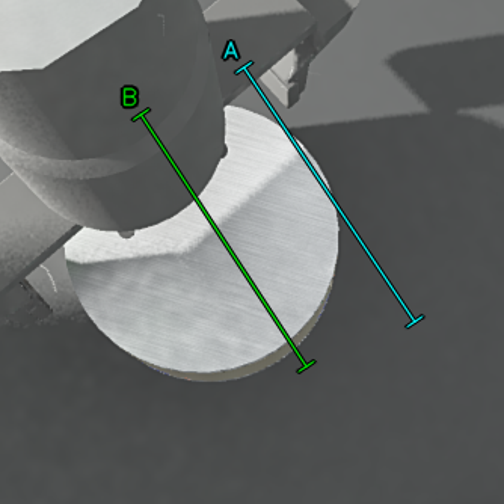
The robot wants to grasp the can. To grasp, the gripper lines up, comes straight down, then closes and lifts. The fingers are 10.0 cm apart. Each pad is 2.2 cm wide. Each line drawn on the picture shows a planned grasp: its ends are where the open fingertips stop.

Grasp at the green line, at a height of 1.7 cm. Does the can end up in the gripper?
Yes.
